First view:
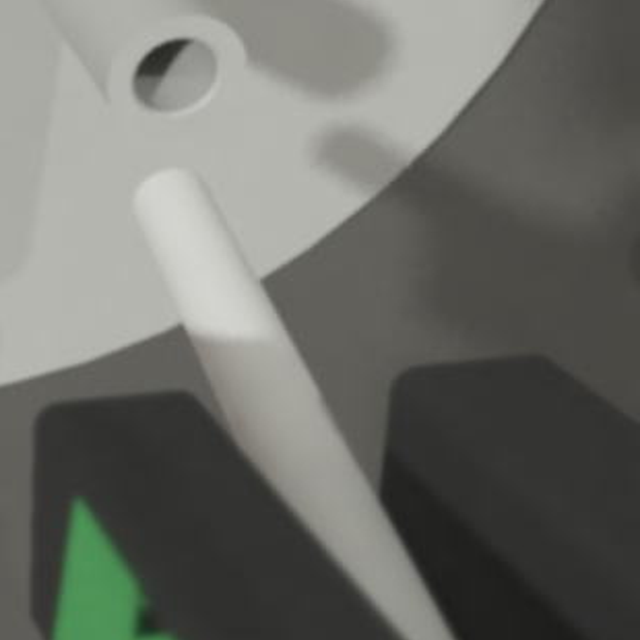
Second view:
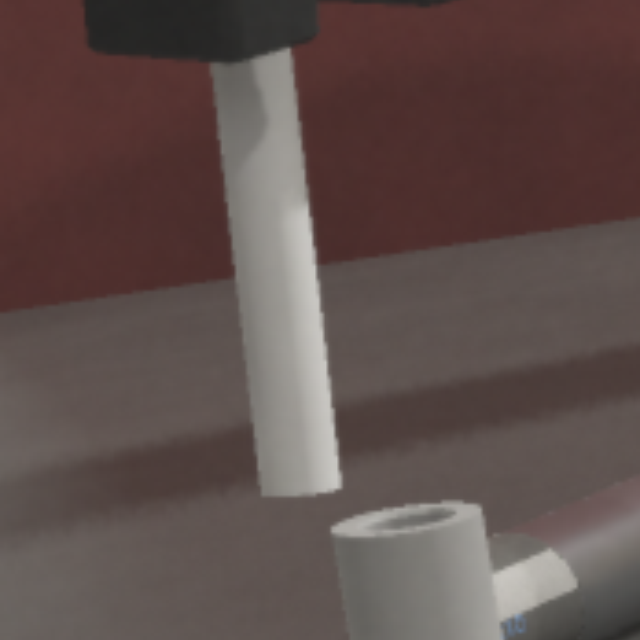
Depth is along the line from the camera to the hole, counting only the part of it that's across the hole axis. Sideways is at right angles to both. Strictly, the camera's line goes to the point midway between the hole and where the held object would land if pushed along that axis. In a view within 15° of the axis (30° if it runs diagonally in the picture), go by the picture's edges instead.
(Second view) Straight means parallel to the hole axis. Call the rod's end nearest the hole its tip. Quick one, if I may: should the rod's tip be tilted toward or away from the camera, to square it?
Away
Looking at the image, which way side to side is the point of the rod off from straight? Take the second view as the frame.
Left
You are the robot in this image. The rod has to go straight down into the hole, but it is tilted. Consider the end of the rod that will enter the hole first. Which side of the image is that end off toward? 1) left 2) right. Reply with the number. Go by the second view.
1
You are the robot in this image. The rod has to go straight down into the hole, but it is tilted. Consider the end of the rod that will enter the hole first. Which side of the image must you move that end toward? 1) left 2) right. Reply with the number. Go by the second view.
2
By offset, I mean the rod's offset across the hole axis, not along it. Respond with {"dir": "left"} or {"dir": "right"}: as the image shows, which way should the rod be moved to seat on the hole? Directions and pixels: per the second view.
{"dir": "right"}
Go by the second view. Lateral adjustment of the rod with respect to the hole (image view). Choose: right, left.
Right
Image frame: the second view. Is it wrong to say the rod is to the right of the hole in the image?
Yes
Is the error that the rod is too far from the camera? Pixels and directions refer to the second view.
Yes
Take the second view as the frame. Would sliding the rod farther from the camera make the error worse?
Yes
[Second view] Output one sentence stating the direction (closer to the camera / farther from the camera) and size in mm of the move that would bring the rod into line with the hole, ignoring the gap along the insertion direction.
Move it 6.1 mm closer to the camera.
